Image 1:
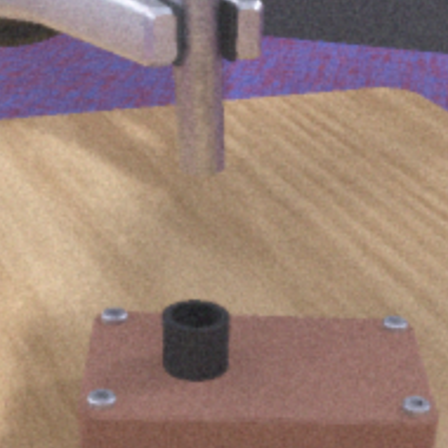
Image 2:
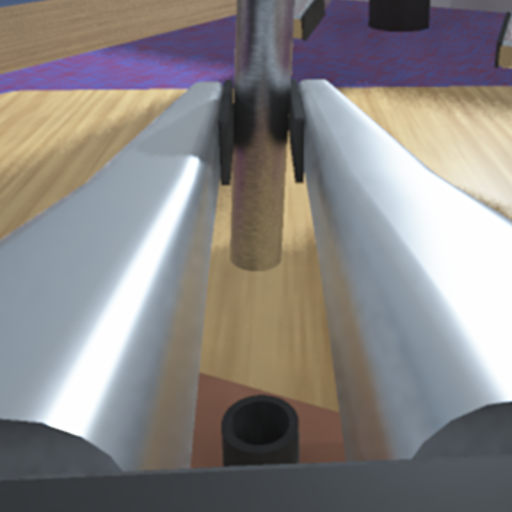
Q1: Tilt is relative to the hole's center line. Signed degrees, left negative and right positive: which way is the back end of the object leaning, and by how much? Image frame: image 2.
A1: +3°

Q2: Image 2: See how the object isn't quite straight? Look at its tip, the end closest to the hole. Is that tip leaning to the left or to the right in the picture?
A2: Left

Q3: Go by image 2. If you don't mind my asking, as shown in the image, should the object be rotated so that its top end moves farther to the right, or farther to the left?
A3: Its top end should move 3° farther to the left.

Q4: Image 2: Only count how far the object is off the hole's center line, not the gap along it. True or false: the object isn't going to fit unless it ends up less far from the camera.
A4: True

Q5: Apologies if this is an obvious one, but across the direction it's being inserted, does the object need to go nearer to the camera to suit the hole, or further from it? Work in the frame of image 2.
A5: nearer
